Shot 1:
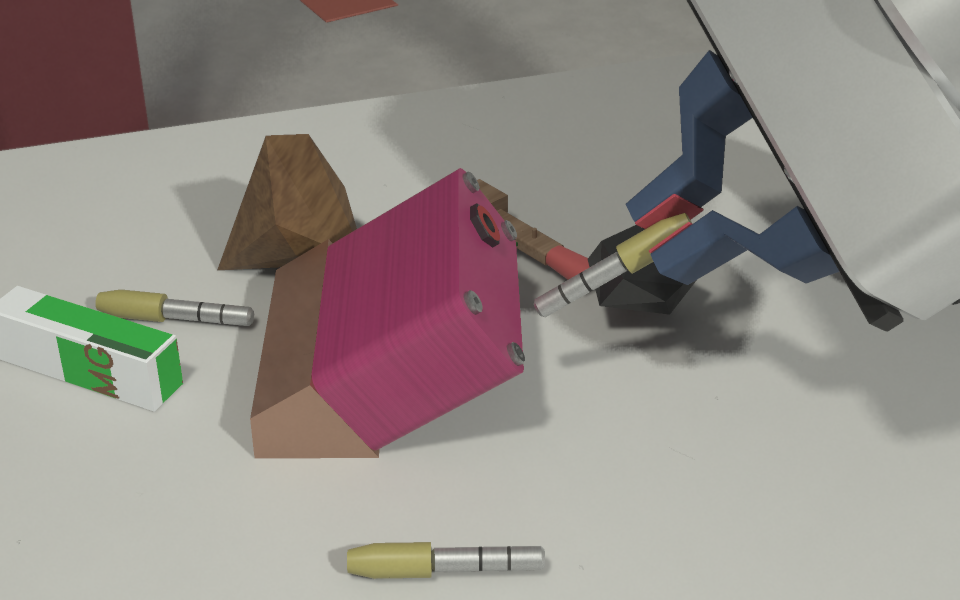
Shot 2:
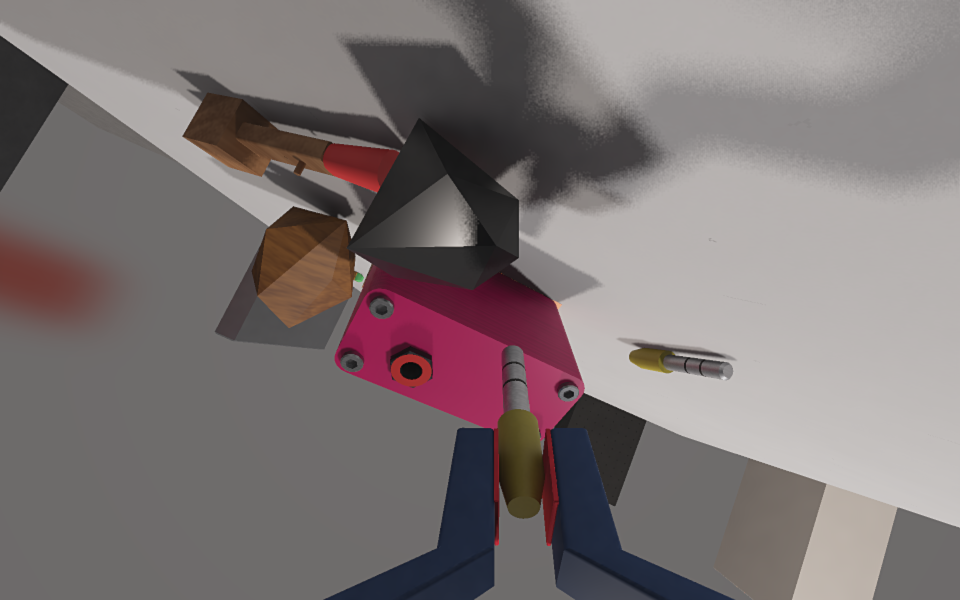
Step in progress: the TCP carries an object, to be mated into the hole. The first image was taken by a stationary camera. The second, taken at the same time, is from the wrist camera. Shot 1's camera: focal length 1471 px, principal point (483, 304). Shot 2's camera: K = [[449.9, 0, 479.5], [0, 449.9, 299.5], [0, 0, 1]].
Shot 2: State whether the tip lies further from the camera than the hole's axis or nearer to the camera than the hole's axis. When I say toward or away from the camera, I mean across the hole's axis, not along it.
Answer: Nearer

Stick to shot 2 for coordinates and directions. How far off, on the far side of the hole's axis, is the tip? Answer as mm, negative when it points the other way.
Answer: -8.7

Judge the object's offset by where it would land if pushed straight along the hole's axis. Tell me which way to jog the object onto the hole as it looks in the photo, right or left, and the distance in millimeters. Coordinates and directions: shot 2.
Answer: Left, 29.7 millimeters

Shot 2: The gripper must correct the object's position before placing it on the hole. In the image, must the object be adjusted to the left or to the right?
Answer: To the left

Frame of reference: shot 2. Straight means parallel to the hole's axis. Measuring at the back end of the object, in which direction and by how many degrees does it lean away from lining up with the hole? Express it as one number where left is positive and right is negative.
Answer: +3.1°

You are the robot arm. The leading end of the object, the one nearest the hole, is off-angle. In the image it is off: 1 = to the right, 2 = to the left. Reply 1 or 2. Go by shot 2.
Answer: 1

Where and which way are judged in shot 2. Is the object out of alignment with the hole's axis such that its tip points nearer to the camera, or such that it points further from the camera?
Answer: Further

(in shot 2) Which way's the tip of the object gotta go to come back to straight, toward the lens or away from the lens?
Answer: Toward
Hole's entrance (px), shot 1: (488, 222)
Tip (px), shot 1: (537, 309)
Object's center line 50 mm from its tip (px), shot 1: (684, 225)
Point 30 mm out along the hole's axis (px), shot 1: (573, 174)
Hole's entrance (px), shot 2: (411, 370)
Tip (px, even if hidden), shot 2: (512, 352)
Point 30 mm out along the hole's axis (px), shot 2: (398, 448)
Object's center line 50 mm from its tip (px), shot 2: (523, 498)
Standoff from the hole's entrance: 2.4 mm
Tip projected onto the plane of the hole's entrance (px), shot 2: (511, 347)
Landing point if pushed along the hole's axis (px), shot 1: (530, 313)

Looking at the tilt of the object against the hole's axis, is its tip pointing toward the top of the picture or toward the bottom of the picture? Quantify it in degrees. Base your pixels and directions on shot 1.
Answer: Down, 1.1°
